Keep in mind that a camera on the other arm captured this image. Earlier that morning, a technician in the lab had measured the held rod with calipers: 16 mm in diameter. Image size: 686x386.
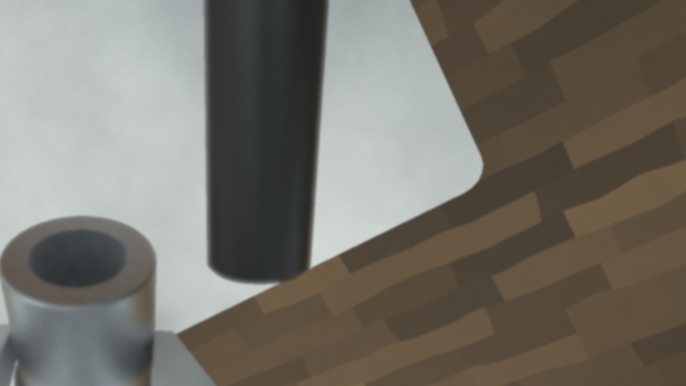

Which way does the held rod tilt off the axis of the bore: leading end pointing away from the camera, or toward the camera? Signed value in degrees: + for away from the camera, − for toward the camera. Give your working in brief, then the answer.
If it were straight, the held rod would be seen about 54° from end-on
It's seen about 71° from end-on
Its tail end leans 71 - 54 = 17° away from the camera, so its leading end points toward the camera
So: -17

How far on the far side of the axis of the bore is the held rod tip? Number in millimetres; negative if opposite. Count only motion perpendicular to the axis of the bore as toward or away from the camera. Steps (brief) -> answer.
Leading end at (258, 268), bore at (78, 256)
Gap along the axis ≈ 4.1 mm
Pushed straight in, it lands at (254, 288)
Its miss has a component of 25.0 px toward the camera
Scale that way ≈ 3.68 px/mm
Offset = 25.0 / 3.68 = 6.8 mm
So: -6.8

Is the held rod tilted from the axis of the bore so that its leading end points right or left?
right
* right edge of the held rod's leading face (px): (302, 266)
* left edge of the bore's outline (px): (29, 254)
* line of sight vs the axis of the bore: 54°
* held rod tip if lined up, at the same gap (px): (76, 236)
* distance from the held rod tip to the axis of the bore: 30.2 mm
